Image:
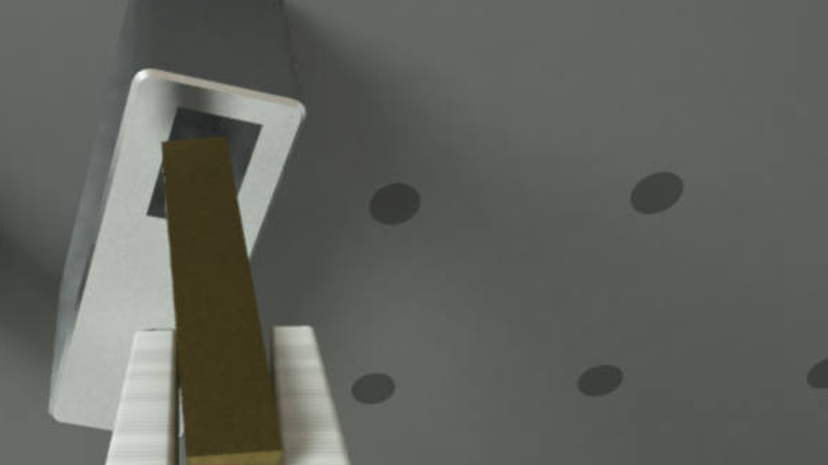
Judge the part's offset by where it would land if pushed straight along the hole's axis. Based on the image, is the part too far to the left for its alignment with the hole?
Yes

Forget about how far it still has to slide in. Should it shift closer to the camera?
No

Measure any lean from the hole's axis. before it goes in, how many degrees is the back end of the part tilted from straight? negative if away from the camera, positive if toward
+3.9°

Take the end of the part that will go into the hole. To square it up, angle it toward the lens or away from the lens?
Toward the lens

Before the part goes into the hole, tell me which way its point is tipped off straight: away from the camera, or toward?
Away

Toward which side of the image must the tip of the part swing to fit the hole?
Right

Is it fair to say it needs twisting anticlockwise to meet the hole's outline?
No

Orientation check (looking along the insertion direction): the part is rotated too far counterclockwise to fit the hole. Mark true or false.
True
